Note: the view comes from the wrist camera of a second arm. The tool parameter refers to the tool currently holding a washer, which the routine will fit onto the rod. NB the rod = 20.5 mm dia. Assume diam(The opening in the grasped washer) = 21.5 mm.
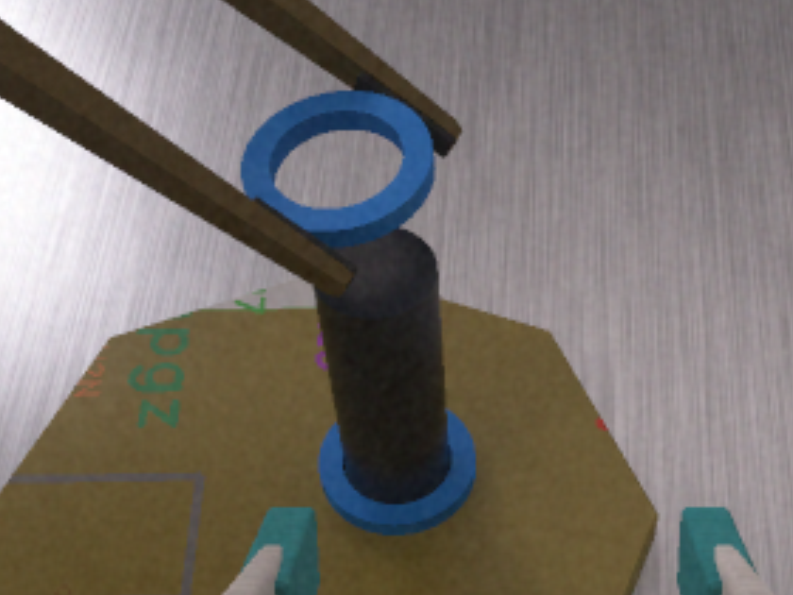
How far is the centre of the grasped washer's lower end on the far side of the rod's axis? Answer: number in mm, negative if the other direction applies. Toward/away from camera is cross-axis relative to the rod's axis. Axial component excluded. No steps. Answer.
13.0

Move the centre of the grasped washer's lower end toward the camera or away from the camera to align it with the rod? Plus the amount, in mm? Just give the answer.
Toward, 13.0 mm

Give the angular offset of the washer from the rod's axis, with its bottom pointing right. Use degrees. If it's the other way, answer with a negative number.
5

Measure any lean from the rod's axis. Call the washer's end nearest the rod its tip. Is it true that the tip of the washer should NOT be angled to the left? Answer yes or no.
no

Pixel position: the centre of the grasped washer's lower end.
[340, 177]

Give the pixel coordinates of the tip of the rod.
[374, 270]

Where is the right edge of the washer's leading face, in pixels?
[434, 161]

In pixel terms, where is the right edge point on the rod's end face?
[437, 263]

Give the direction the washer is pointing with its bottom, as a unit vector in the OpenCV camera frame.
[0.08, 0.50, 0.86]

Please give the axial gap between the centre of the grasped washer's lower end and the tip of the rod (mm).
8.4 mm

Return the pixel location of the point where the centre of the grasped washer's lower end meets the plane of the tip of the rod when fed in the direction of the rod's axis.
[346, 215]
